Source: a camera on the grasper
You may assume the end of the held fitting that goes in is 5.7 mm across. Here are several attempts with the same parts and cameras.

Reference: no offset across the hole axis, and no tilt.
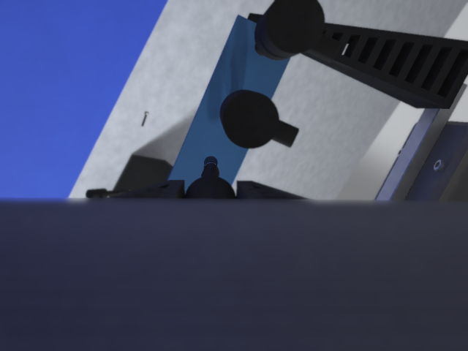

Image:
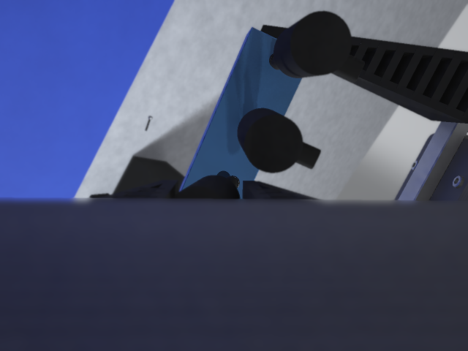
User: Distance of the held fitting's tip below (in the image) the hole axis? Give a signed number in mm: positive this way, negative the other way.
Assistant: 0.5
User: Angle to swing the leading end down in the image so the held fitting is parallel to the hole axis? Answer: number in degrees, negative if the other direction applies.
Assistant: -7.3
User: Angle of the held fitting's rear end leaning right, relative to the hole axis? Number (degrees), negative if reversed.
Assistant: -9.6
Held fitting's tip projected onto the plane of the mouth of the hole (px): [232, 178]
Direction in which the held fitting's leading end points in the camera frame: [0.13, -0.08, 0.99]
